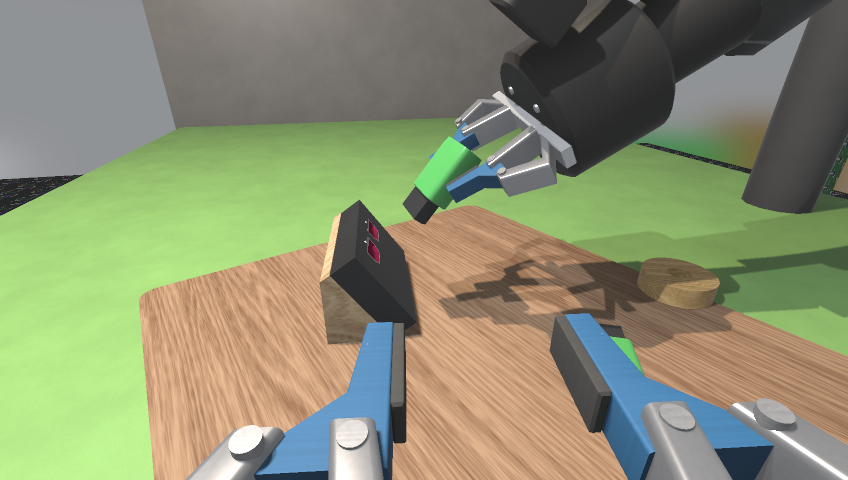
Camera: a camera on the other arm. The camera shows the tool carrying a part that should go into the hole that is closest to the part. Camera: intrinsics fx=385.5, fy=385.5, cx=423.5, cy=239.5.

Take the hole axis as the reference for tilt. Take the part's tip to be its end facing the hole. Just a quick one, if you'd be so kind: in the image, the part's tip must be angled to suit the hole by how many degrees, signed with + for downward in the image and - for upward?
-17°
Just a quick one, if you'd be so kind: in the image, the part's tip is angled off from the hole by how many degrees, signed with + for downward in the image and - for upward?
+17°
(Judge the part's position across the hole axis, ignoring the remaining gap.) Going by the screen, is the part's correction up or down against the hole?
The correction is down on the screen.
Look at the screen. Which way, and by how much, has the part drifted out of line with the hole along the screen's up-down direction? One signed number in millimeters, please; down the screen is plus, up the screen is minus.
-4 mm
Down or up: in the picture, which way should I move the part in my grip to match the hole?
down
